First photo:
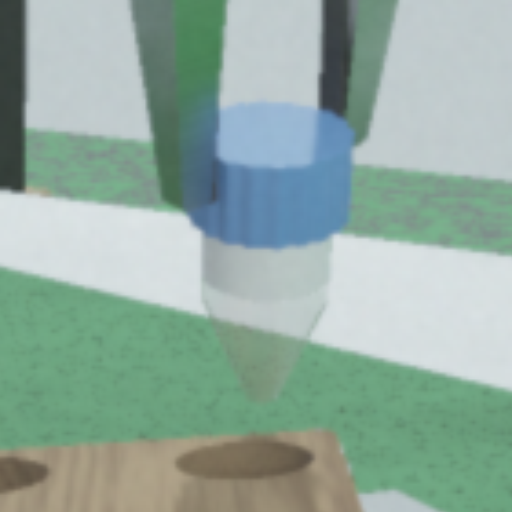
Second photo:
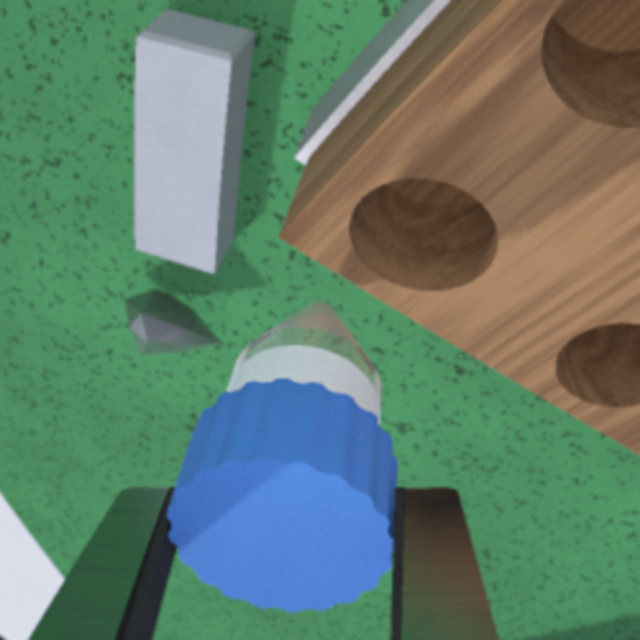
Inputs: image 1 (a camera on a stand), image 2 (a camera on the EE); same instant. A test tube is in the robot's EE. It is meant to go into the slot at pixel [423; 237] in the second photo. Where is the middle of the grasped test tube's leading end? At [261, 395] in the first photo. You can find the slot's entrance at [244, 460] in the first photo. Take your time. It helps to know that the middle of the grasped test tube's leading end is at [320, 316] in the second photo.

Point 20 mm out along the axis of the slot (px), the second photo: [404, 338]
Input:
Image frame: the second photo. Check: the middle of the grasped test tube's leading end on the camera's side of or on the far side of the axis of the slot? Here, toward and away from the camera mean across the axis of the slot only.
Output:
Far side
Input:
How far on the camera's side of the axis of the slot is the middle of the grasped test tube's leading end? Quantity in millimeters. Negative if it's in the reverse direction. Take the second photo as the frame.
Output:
-16.7
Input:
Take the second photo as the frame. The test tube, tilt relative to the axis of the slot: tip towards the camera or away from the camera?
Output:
Away
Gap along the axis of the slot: 5.2 mm
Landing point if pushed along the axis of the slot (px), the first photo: [262, 425]
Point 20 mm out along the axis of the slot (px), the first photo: [238, 339]
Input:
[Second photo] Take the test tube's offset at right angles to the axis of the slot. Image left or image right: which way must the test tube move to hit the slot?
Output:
Image right
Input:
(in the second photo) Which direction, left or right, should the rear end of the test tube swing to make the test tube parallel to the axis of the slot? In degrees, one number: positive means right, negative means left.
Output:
-3.5
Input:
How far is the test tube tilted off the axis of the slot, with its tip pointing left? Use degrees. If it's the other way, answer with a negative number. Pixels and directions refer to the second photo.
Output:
3.5
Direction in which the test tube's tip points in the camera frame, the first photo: [0.01, 0.85, 0.53]
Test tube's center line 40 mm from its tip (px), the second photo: [287, 495]
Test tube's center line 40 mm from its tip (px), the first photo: [268, 178]
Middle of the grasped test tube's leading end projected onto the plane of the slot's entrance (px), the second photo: [326, 292]
